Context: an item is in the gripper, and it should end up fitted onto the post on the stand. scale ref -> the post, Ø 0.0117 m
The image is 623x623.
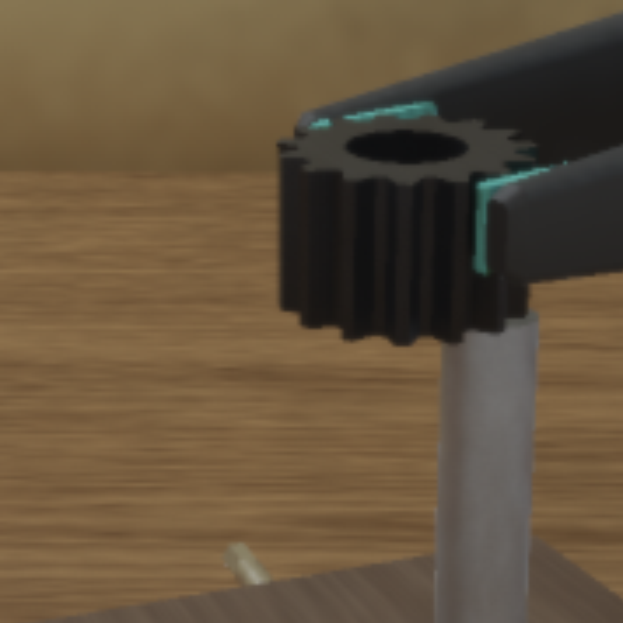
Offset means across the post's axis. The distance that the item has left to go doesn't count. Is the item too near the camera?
Yes

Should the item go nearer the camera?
No

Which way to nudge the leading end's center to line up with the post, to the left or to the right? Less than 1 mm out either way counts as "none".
right

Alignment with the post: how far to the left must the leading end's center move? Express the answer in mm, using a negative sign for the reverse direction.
-10.4

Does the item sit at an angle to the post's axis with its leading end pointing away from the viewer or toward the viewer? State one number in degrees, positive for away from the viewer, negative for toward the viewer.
6

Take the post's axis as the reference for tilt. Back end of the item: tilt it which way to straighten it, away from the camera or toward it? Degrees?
Away from the camera, 6°

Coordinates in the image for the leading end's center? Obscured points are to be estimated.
(403, 298)

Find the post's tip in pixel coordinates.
(490, 314)

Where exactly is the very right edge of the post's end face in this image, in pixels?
(539, 316)

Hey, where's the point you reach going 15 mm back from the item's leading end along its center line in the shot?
(405, 176)

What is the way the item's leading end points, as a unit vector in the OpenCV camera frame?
[0.01, 0.94, 0.33]

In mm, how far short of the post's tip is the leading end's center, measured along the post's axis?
3.2 mm

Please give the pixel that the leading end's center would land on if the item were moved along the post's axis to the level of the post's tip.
(402, 324)

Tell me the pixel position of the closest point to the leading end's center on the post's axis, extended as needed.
(491, 288)
